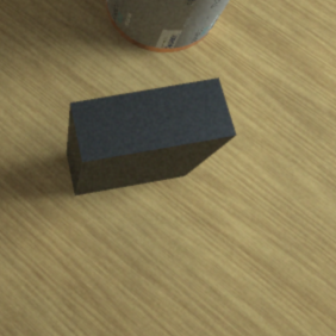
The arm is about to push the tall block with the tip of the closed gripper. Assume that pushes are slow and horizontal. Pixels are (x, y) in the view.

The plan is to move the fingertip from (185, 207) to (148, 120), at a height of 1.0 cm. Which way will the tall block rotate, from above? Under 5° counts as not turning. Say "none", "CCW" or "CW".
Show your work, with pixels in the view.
In the view, it goes mostly up.
The center of mass is at (136, 145). Projected to the push's height, it's at (127, 159).
The push's line passes right of the center of mass.
Pushing up, right of the center of mass, turns it counterclockwise.
Answer: CCW
